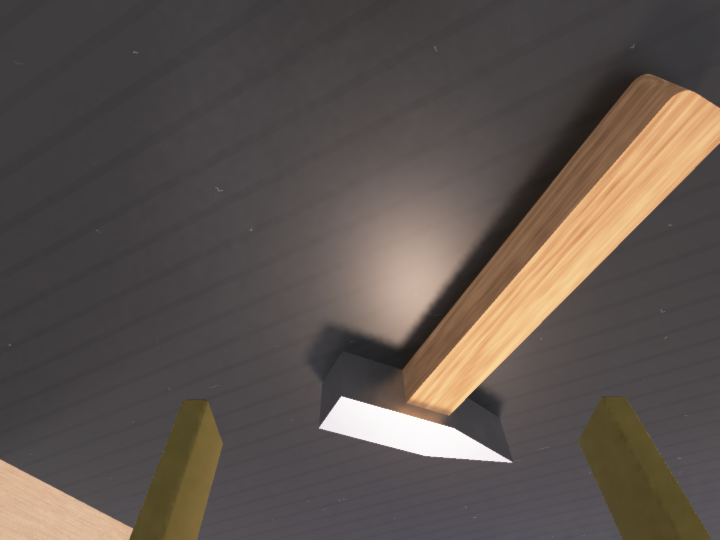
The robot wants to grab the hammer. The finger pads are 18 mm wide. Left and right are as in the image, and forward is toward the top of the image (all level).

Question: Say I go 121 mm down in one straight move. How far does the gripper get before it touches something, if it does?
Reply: About 107 mm
